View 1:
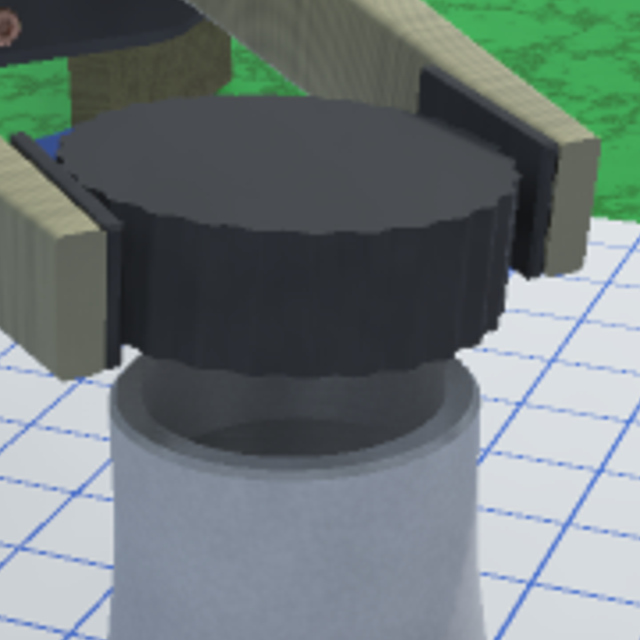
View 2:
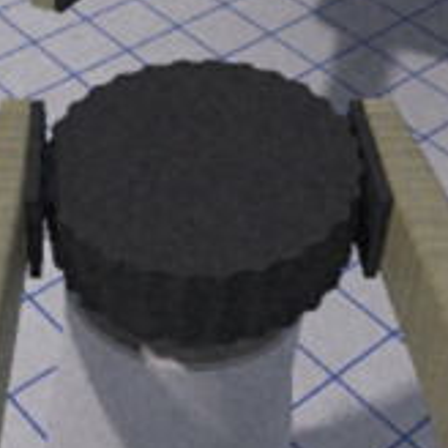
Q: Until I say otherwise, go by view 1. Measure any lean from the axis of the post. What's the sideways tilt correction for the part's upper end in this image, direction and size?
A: Left, 4.2°
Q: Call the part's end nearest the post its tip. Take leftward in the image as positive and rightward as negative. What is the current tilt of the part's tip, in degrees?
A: 4.2°
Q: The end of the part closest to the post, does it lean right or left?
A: It leans left.
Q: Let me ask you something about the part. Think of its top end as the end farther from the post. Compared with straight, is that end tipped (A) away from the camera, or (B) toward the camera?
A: A
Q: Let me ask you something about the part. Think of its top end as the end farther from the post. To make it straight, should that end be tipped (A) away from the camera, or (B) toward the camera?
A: B
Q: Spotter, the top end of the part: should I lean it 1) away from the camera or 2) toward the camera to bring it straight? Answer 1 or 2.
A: 2
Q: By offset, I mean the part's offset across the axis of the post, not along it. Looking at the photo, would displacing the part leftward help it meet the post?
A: No
